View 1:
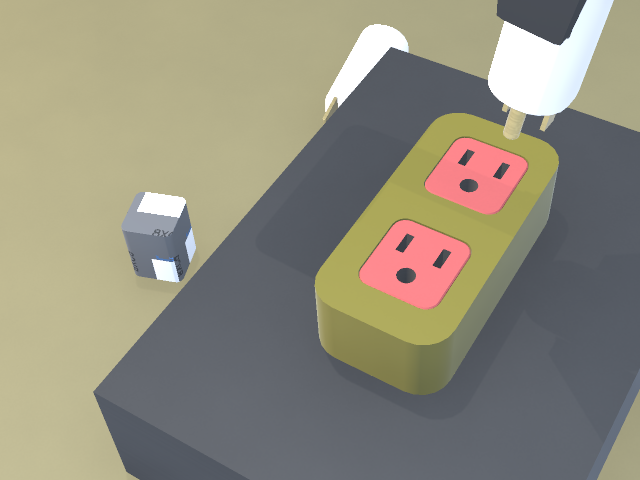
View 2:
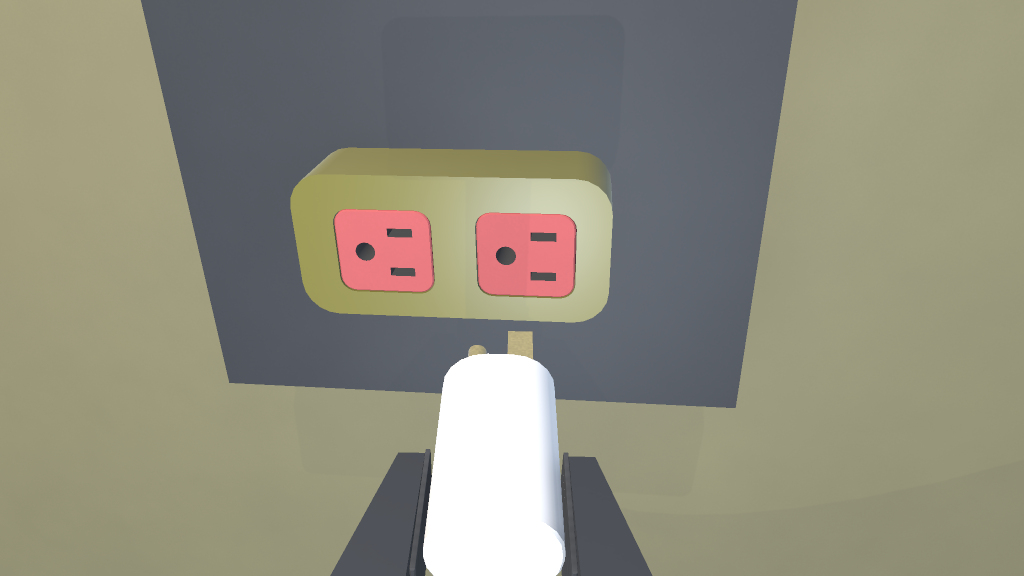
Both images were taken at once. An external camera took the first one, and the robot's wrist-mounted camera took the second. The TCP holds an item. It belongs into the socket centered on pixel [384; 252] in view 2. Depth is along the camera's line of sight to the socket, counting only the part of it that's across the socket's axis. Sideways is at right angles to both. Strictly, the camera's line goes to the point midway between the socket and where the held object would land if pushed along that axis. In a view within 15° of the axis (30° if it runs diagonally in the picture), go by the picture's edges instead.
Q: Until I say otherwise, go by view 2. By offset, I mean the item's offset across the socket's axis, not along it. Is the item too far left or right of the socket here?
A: right
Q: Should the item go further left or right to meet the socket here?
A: left
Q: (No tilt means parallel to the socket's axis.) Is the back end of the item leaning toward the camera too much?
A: No
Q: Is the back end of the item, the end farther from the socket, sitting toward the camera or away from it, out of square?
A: Away from it
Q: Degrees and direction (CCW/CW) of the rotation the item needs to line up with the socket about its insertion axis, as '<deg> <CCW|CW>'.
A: 3.0 CCW
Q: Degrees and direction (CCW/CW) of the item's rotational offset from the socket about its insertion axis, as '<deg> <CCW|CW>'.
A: 3.0 CW
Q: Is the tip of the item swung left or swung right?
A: It's swung left.
